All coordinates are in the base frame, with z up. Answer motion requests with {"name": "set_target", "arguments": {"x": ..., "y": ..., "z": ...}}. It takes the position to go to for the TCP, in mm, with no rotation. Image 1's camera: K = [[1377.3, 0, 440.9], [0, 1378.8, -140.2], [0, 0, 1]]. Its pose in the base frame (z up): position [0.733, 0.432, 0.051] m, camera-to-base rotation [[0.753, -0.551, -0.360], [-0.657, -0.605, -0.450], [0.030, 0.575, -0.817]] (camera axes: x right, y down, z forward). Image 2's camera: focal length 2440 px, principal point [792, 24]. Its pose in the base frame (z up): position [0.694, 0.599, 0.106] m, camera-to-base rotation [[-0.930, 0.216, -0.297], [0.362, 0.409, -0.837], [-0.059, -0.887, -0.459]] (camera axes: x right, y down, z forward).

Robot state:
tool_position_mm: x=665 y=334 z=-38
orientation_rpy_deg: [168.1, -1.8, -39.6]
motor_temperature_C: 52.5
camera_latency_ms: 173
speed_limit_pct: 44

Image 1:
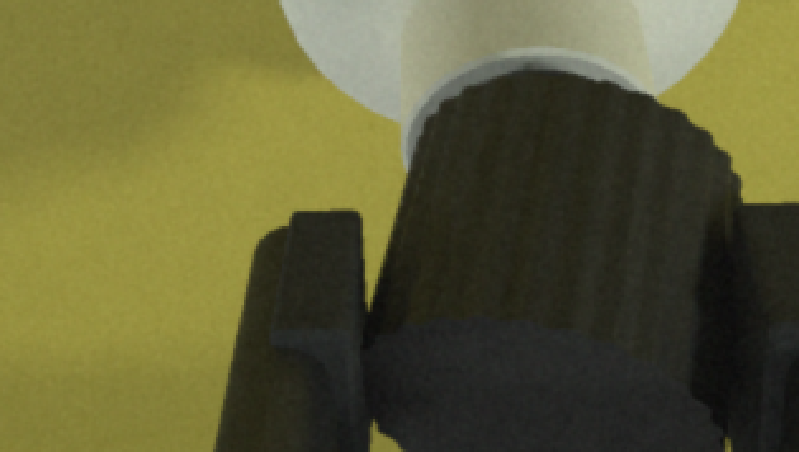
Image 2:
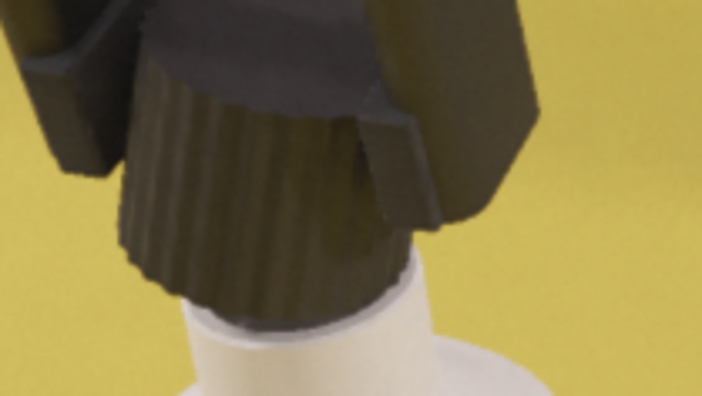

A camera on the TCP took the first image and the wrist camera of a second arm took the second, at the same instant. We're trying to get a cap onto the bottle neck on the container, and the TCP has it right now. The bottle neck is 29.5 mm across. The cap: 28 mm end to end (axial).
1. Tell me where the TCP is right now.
x=665 y=334 z=-38
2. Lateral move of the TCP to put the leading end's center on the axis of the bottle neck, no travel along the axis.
{"name": "set_target", "arguments": {"x": 662, "y": 337, "z": -38}}
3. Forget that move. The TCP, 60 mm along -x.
{"name": "set_target", "arguments": {"x": 605, "y": 334, "z": -38}}
